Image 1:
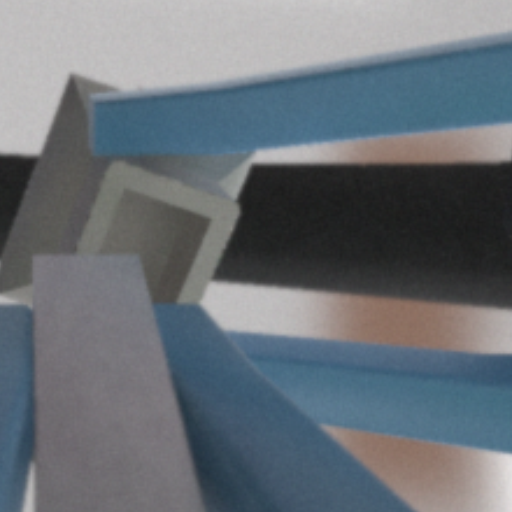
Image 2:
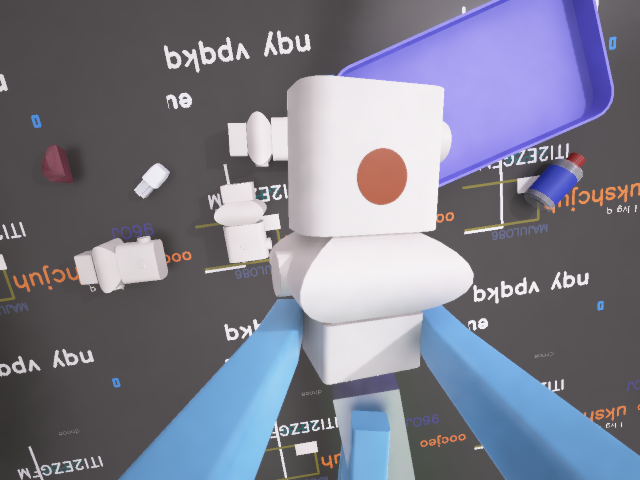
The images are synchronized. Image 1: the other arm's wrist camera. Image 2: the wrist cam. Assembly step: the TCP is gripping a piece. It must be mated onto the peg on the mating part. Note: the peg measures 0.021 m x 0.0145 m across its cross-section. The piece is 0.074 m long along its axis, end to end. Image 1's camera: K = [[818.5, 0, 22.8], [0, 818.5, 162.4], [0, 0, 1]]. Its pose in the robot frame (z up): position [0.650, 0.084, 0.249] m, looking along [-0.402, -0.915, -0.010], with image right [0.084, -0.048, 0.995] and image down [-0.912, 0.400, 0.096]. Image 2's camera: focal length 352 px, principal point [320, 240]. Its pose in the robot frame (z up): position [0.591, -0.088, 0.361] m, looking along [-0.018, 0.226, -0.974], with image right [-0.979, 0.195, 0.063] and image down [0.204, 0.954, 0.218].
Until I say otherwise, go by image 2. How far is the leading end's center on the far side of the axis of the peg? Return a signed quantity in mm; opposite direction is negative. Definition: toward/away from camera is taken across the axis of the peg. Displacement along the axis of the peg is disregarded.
-10.5
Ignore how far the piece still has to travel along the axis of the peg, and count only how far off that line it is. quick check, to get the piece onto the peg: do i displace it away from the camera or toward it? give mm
away from the camera, 10.5 mm
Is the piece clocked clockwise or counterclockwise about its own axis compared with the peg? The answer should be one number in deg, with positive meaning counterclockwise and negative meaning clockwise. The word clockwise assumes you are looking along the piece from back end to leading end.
20
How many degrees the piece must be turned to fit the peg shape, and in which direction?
20° clockwise
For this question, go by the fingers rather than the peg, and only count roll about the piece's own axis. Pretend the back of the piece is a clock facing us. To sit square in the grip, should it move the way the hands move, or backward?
It should move the way the hands move, 20°.
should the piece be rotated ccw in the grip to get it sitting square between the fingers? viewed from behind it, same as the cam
no
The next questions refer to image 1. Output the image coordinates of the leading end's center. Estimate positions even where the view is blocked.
[143, 264]
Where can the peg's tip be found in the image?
[83, 319]
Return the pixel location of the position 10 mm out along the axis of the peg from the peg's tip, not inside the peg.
[79, 281]
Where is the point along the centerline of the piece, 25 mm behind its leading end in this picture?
[123, 220]
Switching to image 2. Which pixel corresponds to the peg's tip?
[363, 381]
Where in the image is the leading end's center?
[358, 356]
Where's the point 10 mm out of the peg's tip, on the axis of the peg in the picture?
[358, 353]
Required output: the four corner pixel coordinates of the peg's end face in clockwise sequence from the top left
[332, 374], [391, 364], [399, 389], [332, 400]
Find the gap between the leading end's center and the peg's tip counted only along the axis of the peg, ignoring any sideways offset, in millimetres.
15.0
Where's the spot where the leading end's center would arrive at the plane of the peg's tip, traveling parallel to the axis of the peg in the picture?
[367, 401]
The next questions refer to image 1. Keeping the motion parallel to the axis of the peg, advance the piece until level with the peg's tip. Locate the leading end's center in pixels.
[157, 319]
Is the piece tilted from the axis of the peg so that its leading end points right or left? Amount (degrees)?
3° right
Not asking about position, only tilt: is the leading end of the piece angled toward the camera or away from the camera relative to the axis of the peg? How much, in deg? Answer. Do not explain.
11° toward
